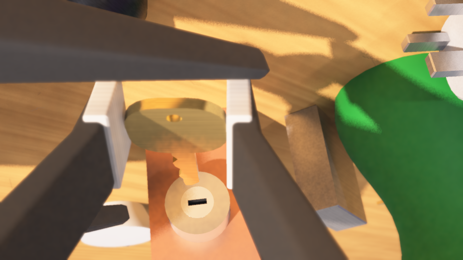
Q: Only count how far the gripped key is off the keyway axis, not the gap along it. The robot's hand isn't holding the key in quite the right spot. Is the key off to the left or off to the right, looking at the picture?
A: It's off to the left.
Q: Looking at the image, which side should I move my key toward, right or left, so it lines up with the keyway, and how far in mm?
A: Right, 1.4 mm
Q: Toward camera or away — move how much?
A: 3.6 mm away from the camera.
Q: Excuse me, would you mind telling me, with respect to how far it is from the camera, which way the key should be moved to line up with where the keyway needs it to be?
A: Farther from the camera
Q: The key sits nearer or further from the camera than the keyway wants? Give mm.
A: Nearer, 3.6 mm.
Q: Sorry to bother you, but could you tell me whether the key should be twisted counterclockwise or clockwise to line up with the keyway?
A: Counterclockwise
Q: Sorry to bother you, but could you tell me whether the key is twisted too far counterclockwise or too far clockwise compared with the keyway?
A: Clockwise
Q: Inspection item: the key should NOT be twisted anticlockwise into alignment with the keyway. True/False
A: False
